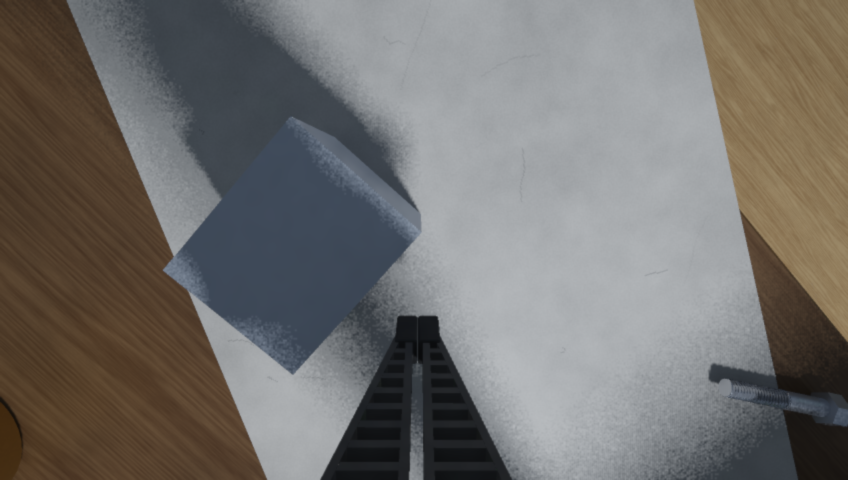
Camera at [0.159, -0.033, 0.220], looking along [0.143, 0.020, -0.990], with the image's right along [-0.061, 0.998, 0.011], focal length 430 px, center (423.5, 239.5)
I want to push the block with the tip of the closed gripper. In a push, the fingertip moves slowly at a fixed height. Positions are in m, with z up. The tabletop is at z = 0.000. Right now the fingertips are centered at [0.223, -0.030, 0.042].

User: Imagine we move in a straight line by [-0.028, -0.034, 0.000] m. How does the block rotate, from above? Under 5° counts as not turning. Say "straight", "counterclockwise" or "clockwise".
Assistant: straight

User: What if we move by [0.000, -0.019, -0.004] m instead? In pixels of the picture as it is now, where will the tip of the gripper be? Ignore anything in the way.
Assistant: [375, 320]

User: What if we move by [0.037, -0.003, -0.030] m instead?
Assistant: [407, 375]

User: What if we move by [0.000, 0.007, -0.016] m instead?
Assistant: [432, 315]

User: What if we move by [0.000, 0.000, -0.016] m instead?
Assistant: [417, 314]
